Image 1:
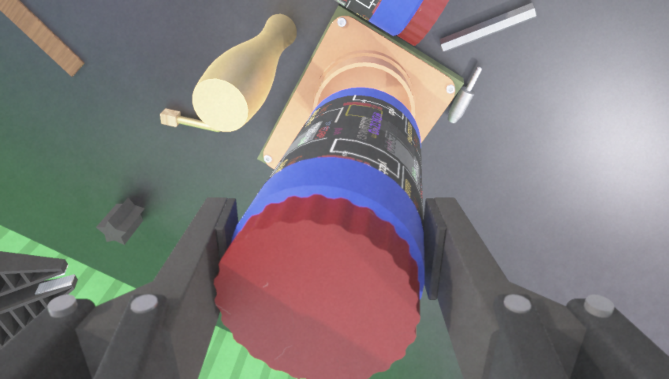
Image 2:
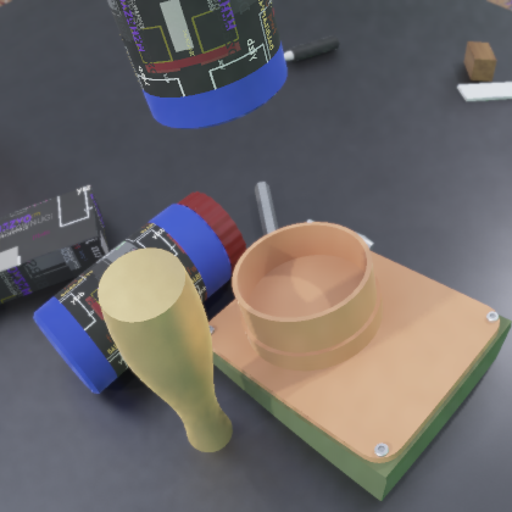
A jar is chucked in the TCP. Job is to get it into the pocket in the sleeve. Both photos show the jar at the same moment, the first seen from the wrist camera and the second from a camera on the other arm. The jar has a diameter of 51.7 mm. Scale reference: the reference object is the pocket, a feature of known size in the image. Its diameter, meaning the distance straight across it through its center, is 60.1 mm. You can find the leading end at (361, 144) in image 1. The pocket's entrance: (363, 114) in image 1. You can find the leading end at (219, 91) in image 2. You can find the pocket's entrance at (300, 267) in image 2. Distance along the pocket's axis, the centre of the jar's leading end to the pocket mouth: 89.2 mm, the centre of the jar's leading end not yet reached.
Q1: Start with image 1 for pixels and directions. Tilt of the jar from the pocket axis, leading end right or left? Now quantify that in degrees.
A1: right, 5 degrees
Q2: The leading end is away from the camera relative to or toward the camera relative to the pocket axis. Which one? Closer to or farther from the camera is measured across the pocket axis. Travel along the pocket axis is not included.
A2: toward
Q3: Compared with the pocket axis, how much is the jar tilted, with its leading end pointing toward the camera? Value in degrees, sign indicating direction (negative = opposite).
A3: 1
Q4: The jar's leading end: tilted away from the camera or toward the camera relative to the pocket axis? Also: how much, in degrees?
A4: toward, 1 degree
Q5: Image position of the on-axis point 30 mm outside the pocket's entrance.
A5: (362, 130)
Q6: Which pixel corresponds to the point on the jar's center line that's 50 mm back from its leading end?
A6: (346, 196)
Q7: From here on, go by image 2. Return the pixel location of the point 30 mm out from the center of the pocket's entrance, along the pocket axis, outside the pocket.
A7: (287, 215)
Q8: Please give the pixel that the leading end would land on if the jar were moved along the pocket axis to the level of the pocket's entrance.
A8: (271, 267)
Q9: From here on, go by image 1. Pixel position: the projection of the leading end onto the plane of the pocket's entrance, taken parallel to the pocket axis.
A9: (363, 92)
